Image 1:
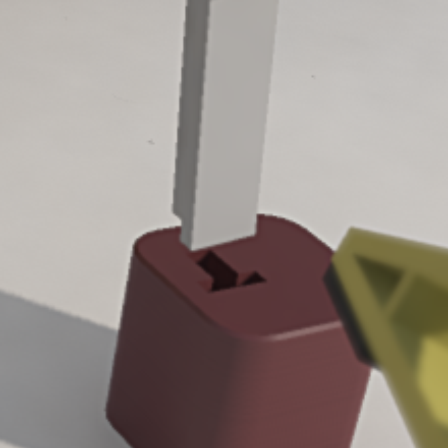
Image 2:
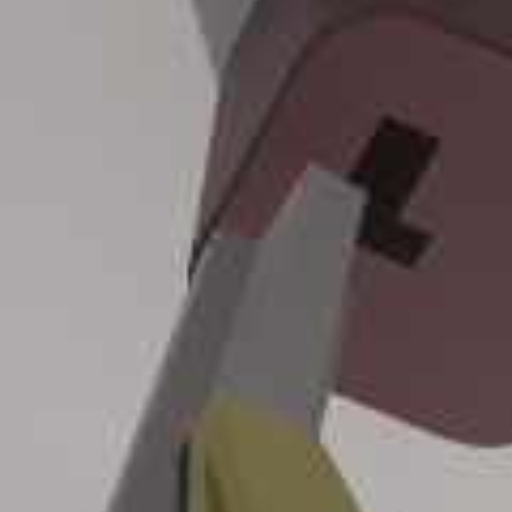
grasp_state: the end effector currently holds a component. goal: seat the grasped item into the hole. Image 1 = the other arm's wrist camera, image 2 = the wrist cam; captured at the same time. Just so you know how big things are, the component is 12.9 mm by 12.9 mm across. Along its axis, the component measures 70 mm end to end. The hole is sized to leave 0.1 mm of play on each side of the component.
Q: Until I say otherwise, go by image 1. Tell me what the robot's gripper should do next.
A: Swing the component's back end 6° right and 3° to the far side, pivoting on its tip. Twist it 3° counterclockwise, as seen from its back end. Move the component 0.40 cm right and 0.51 cm to the far side. Then guide it straight in.
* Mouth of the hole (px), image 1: (217, 269)
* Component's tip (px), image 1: (204, 225)
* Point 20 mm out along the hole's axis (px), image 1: (237, 170)
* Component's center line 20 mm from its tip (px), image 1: (212, 122)
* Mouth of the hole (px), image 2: (380, 185)
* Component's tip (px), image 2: (302, 235)
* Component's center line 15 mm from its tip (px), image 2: (275, 325)
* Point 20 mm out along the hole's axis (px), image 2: (374, 312)
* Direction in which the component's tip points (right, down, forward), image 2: [0.19, -0.42, 0.89]
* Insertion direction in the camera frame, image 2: [0.10, -0.48, 0.87]
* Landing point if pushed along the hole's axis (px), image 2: (308, 169)
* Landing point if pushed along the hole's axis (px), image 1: (193, 278)
